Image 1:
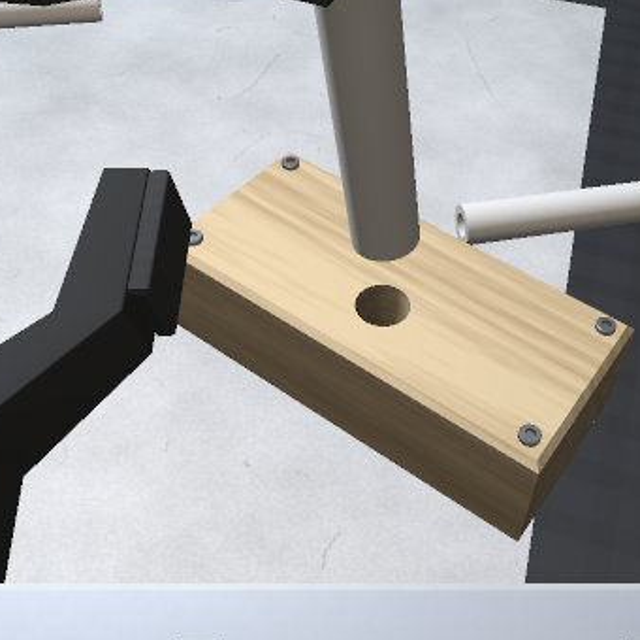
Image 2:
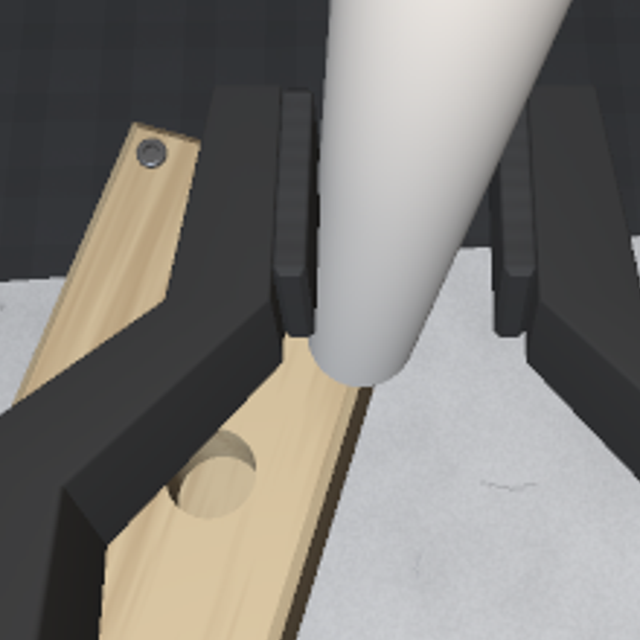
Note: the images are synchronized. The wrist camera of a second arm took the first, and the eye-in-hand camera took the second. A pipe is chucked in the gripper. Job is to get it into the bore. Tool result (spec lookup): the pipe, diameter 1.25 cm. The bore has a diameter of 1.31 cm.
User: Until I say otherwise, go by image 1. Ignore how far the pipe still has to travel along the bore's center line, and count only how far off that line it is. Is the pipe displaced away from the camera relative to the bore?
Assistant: No

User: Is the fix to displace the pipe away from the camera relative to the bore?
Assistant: Yes

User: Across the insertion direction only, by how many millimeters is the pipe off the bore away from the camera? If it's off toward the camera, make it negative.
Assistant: -22 mm

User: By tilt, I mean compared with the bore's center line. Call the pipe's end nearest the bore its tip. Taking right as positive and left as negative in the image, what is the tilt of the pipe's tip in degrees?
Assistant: 8°

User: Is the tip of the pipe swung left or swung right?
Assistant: It's swung right.
